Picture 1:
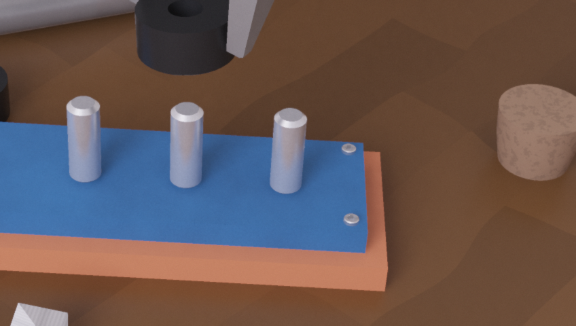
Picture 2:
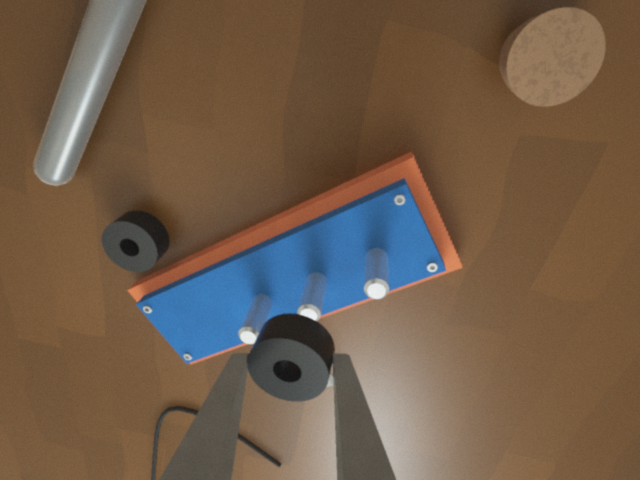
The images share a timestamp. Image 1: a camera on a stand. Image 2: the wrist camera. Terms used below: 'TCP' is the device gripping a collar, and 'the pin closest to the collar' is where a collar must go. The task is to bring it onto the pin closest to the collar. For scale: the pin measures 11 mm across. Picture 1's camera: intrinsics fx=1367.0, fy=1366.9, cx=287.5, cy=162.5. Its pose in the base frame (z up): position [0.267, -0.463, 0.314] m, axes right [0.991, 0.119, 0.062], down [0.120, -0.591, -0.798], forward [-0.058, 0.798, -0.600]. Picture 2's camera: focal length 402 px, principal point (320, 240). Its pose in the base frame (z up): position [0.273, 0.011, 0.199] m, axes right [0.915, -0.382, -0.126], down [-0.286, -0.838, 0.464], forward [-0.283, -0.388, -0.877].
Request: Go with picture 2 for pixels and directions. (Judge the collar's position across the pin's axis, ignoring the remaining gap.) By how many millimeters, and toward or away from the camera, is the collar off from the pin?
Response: 1.5 mm toward the camera.
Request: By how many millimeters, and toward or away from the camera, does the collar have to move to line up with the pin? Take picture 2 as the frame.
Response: 1.5 mm away from the camera.
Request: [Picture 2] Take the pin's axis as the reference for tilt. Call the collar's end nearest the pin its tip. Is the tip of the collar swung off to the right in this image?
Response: Yes.
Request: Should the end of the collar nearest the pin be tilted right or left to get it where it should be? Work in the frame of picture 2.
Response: left
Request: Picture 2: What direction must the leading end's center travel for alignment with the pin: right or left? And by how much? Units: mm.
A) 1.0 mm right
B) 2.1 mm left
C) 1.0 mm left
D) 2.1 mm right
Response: D
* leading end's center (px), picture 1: (187, 50)
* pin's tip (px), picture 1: (187, 108)
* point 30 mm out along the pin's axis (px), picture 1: (188, 32)
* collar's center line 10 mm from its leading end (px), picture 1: (186, 23)
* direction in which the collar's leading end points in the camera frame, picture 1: [-0.01, 0.82, 0.57]
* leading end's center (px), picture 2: (296, 344)
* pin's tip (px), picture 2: (308, 315)
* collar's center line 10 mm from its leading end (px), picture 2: (290, 361)
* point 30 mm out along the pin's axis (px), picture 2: (297, 362)
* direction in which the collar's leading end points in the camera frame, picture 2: [0.19, -0.45, 0.87]
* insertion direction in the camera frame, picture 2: [0.13, -0.46, 0.88]
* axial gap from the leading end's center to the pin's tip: 21.7 mm
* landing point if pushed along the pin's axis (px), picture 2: (304, 312)
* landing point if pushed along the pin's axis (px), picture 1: (185, 104)
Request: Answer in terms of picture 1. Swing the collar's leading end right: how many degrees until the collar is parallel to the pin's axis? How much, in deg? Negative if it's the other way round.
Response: -3
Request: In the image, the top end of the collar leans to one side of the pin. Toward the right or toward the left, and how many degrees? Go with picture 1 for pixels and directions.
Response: Toward the left, 3°
